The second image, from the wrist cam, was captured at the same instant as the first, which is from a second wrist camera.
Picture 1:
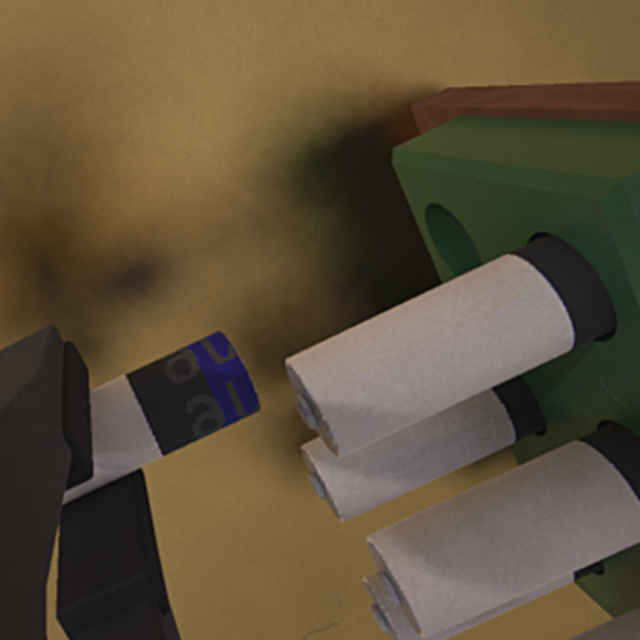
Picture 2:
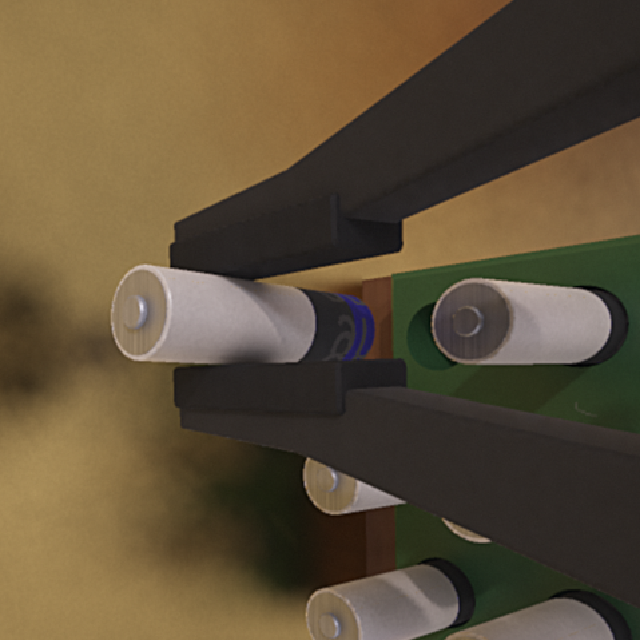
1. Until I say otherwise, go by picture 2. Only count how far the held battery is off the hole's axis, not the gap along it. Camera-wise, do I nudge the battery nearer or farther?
farther
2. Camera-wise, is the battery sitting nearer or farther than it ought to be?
nearer
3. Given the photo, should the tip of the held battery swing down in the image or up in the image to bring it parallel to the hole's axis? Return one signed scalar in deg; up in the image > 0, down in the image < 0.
2
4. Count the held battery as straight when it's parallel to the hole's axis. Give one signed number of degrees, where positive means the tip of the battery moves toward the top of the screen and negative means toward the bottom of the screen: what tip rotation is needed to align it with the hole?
2
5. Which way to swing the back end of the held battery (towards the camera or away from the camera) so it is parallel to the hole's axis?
away
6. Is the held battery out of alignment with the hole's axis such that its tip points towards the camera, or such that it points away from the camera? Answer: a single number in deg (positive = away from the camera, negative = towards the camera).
4
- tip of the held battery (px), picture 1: [240, 369]
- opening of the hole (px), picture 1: [453, 245]
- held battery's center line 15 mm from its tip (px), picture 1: [157, 408]
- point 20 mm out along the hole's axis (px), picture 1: [345, 296]
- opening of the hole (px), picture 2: [437, 336]
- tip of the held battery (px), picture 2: [342, 332]
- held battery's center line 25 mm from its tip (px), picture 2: [252, 323]
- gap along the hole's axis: 42 mm
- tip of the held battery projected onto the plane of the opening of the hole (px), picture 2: [469, 336]
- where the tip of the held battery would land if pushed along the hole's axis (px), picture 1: [478, 256]
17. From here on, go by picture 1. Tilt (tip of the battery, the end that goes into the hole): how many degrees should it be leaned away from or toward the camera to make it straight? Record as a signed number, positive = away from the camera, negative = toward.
-5°
